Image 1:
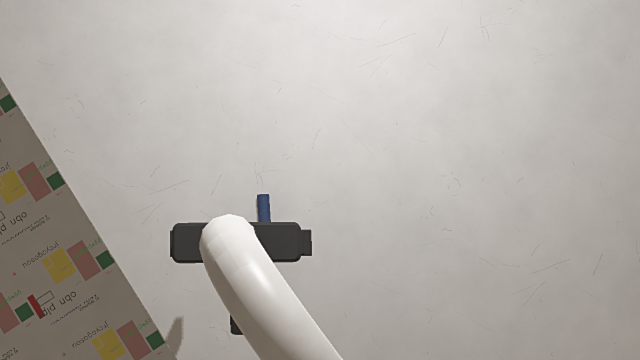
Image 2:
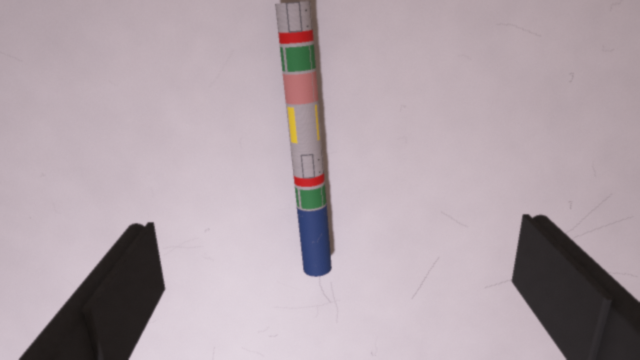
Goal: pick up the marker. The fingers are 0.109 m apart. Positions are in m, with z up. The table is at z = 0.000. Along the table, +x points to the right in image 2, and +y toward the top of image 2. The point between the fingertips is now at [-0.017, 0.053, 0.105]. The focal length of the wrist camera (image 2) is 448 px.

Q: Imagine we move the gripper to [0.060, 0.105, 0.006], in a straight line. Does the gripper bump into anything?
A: No

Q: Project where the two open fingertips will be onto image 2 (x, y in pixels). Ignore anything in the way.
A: [378, 46] and [609, 42]

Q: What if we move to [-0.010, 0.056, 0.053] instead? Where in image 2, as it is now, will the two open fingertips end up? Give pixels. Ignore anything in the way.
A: [216, 182] and [480, 176]

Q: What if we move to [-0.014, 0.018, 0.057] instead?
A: [213, 265] and [463, 260]
